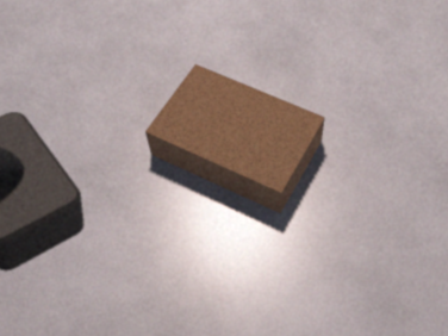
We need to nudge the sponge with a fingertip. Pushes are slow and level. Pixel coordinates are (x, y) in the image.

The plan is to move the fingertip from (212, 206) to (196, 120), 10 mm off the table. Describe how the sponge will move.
It slides, and turns clockwise by about 35° (seen from above).
